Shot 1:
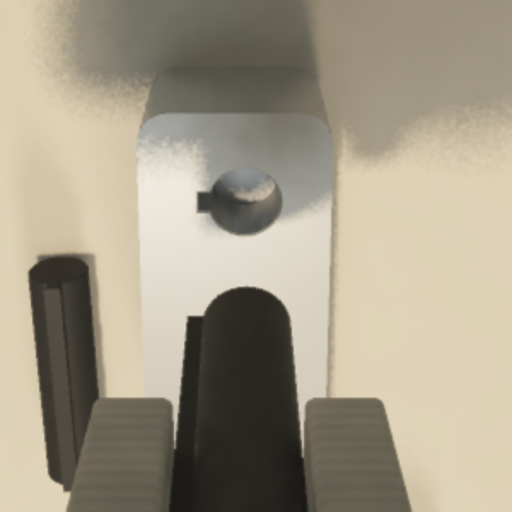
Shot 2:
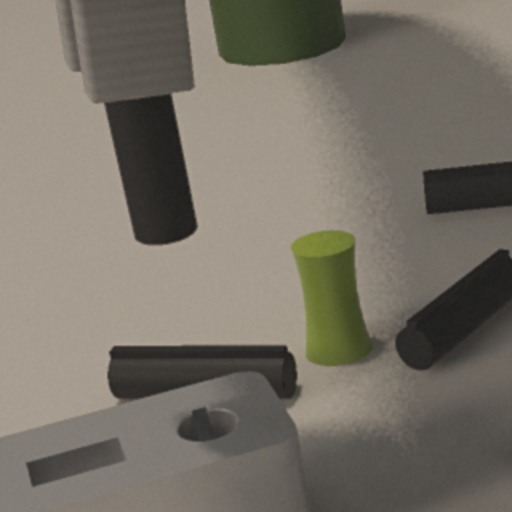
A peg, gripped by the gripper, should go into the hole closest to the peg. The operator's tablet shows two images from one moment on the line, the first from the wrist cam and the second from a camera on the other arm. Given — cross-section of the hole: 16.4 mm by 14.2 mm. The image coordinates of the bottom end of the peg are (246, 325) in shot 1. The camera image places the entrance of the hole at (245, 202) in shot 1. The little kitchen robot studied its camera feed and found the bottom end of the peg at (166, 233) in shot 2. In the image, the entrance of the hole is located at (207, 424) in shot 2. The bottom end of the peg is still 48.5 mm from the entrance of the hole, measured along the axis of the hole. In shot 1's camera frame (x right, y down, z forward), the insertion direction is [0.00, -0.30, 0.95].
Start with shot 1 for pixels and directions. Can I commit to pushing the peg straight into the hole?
Yes. It's lined up and straight, so slide it straight in.
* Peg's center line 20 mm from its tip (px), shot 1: (247, 398)
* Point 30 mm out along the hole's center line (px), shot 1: (245, 270)
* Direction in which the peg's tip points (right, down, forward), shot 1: [0.00, -0.30, 0.95]
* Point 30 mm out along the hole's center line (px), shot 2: (183, 310)
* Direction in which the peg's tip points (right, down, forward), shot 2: [0.12, 0.85, 0.52]
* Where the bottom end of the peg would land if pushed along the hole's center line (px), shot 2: (207, 424)
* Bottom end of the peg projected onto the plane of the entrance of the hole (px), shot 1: (244, 202)
